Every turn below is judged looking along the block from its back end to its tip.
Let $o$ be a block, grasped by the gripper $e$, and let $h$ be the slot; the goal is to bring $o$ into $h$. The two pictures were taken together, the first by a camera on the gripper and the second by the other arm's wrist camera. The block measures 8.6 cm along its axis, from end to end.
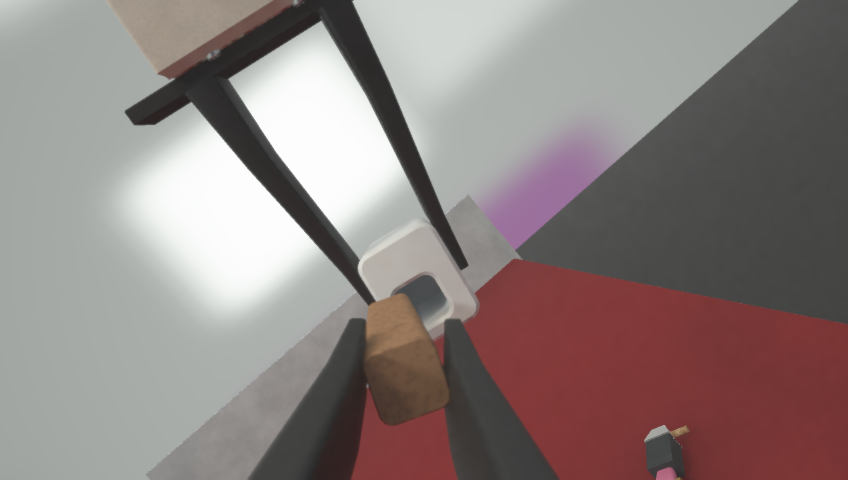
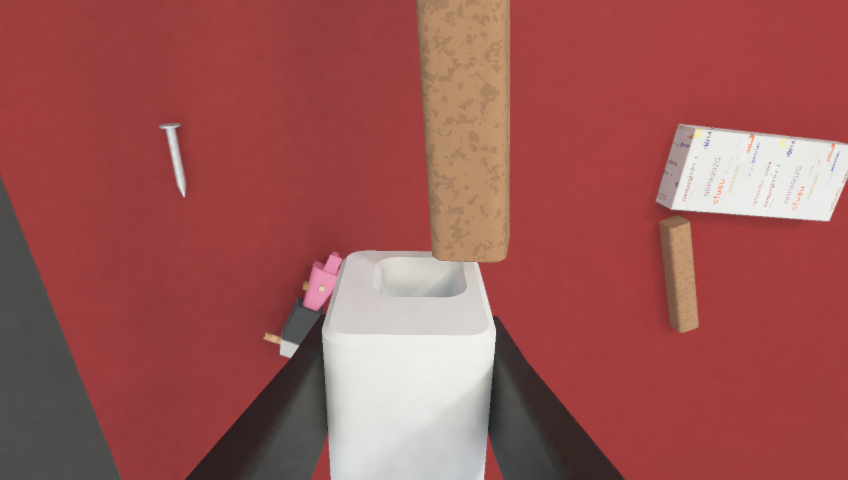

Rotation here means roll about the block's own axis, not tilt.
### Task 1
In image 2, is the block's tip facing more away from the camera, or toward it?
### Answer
away
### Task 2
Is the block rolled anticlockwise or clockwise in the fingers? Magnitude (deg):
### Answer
anticlockwise, 19.4 deg
